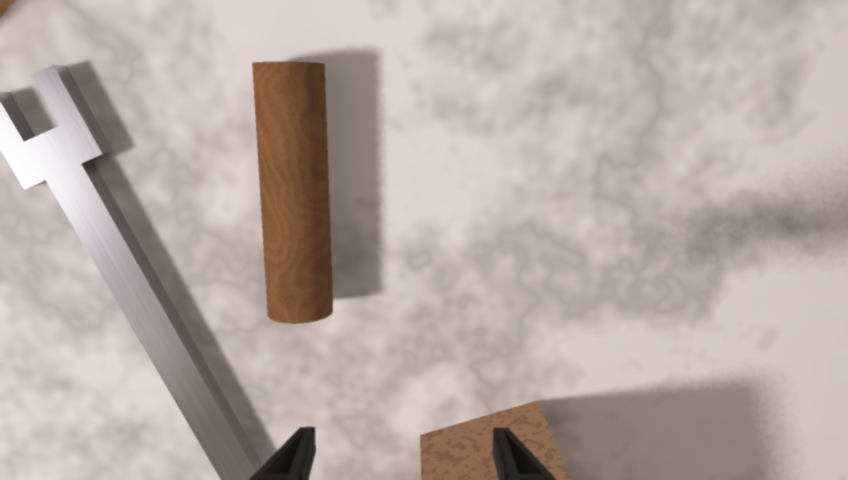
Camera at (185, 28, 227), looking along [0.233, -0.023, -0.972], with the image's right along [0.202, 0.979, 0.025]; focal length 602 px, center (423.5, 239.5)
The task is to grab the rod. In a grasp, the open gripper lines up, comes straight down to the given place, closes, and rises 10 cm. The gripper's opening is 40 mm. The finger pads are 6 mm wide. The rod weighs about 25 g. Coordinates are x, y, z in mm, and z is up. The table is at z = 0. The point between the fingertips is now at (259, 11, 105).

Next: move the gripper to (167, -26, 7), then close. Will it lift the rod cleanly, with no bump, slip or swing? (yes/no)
no

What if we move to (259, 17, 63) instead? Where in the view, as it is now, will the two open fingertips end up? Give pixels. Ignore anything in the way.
(355, 355) and (490, 355)

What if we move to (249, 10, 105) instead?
(299, 402) and (479, 403)
